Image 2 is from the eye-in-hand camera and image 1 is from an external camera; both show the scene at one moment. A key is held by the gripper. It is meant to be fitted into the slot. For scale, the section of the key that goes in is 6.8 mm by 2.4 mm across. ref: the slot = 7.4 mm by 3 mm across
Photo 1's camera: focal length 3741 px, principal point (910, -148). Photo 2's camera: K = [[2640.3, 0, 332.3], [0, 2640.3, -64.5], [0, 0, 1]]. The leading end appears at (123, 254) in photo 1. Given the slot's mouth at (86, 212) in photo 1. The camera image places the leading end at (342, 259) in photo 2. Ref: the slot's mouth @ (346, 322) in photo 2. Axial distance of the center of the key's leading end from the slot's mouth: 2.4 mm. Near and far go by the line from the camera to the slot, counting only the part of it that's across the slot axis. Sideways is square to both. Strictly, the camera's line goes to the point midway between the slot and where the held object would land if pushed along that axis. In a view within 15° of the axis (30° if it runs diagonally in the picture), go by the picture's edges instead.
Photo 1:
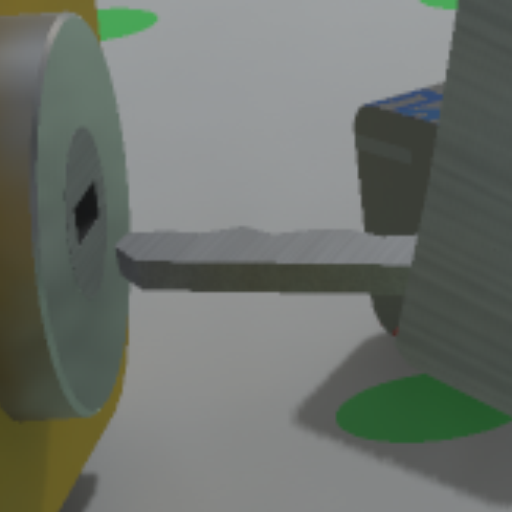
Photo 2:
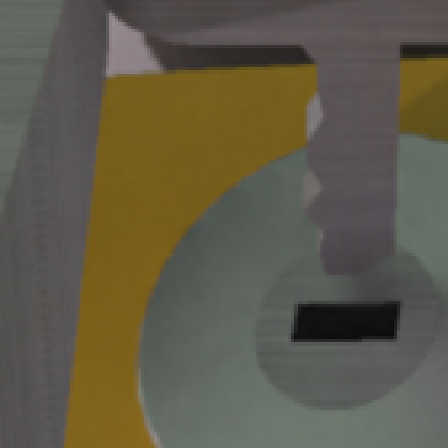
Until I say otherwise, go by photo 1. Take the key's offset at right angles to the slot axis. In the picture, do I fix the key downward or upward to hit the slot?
Fix it upward in the picture.
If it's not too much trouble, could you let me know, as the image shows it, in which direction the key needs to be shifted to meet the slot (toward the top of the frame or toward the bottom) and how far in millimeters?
Toward the top of the frame, 3 mm
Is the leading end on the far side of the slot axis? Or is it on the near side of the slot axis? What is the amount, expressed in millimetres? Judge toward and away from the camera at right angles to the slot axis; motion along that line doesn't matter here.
far side, 1 mm
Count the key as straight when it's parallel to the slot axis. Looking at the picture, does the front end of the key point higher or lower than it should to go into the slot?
higher
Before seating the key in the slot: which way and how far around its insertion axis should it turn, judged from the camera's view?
clockwise 8°
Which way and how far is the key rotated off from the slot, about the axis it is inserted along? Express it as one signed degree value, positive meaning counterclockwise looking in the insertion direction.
+8°
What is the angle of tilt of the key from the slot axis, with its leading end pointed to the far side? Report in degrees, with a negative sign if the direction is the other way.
17
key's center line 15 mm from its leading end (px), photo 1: (306, 256)
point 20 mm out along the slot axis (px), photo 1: (354, 194)
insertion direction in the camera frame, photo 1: [-1.00, 0.07, 0.01]
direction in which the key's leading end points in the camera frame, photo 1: [-0.95, 0.02, 0.30]
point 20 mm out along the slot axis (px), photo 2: (250, 167)
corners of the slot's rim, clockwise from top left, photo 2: (297, 303), (401, 301), (396, 341), (290, 343)
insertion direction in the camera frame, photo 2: [0.29, 0.58, 0.76]
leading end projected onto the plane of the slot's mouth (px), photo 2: (352, 276)
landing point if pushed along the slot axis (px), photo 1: (91, 256)
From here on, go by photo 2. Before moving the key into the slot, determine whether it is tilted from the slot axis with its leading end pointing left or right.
left
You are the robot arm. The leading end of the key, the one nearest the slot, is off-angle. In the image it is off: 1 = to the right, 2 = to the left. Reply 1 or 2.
2
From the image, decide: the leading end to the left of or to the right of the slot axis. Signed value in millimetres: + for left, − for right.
-2
